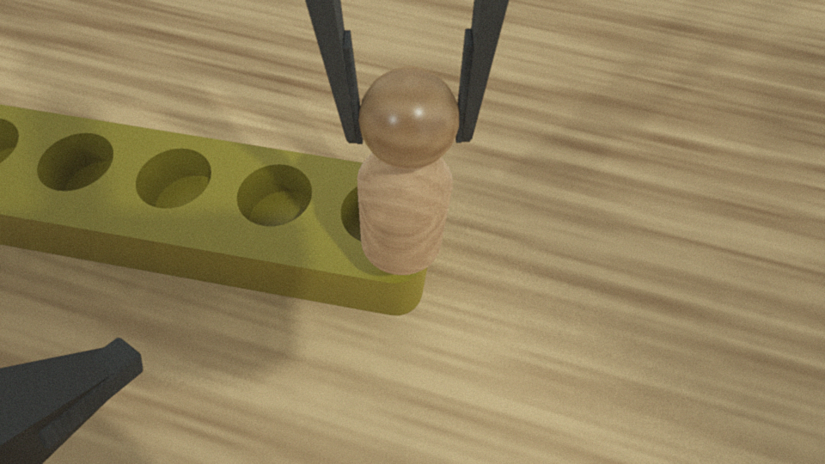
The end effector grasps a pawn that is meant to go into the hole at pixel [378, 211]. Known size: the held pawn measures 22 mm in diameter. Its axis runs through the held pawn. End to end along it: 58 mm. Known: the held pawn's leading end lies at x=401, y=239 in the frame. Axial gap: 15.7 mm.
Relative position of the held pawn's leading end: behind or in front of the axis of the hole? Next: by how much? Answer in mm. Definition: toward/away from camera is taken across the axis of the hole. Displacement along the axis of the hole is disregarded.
In front, 19 mm
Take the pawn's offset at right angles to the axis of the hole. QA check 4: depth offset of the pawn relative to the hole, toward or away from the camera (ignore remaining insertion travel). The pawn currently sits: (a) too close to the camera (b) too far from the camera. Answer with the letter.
a
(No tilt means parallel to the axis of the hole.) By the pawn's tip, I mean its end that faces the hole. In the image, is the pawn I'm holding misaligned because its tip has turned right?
No
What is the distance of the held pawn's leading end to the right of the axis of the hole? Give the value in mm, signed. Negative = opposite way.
6
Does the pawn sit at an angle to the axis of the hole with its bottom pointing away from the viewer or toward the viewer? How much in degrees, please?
Toward, 1°
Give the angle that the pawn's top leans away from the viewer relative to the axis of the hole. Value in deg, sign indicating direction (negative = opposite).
1
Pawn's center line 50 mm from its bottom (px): x=409, y=111
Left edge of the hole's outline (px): x=340, y=212
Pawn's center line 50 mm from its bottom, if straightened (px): x=401, y=114
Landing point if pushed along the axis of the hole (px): x=401, y=264
